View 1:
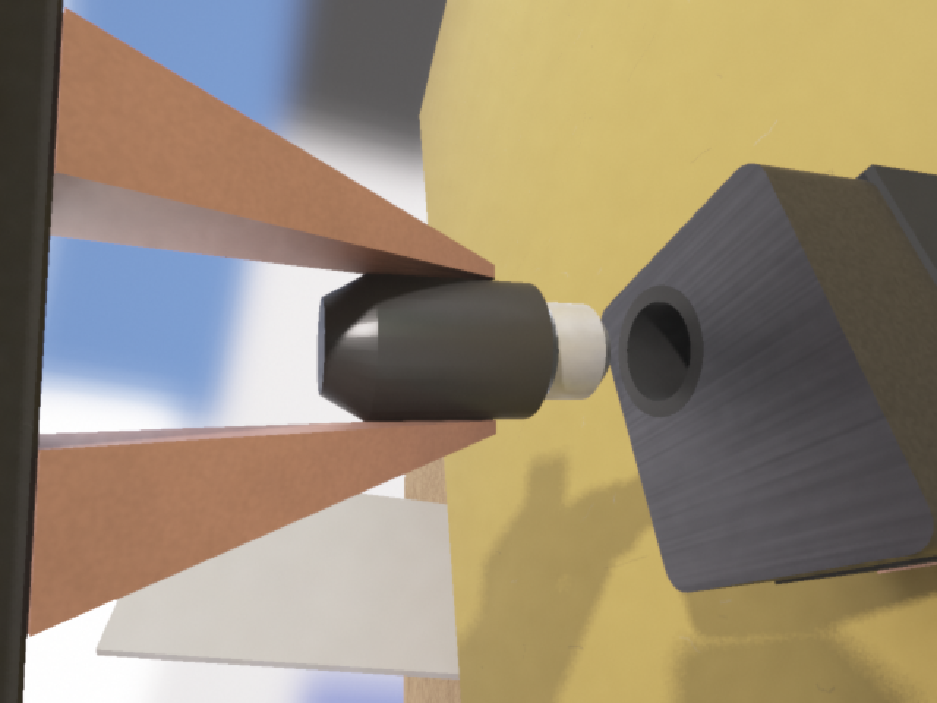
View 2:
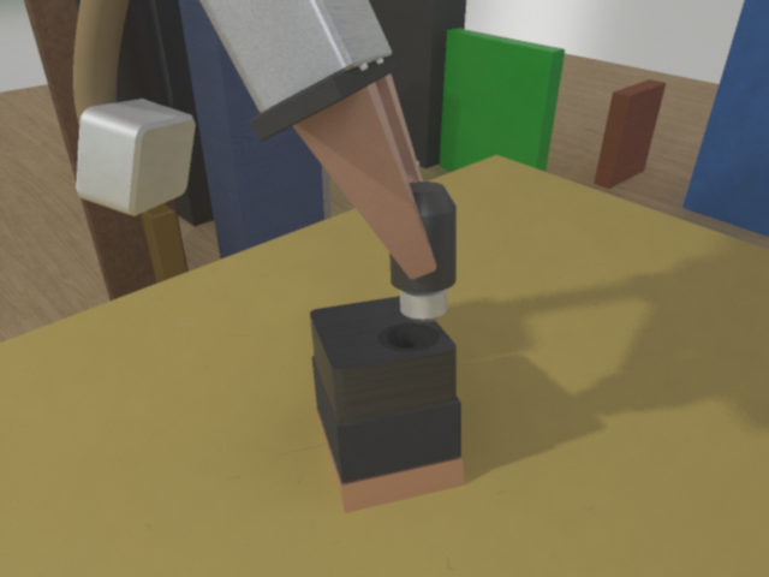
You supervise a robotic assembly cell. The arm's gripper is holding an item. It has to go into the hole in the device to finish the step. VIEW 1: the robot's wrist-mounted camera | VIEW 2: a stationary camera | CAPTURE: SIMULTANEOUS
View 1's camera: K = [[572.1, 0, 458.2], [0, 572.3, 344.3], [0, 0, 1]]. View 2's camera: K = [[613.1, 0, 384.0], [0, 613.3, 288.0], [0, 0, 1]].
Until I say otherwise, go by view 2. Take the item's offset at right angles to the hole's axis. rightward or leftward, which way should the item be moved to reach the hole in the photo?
leftward

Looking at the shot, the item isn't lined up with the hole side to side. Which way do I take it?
Left

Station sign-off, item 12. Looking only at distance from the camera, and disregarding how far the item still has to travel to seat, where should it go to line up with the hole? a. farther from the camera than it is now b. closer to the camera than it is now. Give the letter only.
a

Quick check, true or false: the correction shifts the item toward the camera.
False

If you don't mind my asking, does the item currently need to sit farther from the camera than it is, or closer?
farther
